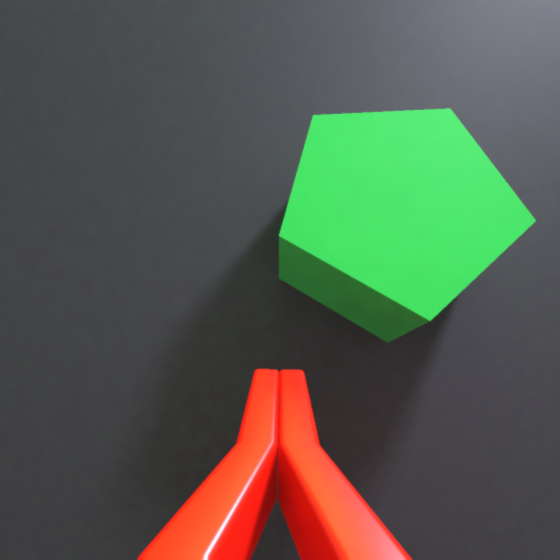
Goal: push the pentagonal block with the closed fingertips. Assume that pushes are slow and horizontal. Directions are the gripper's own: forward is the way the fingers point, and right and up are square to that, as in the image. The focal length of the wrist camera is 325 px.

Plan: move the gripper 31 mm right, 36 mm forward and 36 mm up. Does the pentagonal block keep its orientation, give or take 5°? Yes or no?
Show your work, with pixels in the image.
The push goes from [278, 398] to [375, 232].
In the image, it goes mostly up.
The center of mass is at [383, 221].
The push's line passes through the center of mass.
Pushing up, through the center of mass, slides it with almost no turn.
Answer: Yes

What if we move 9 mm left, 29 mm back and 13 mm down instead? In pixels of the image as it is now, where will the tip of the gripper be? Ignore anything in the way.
[233, 550]
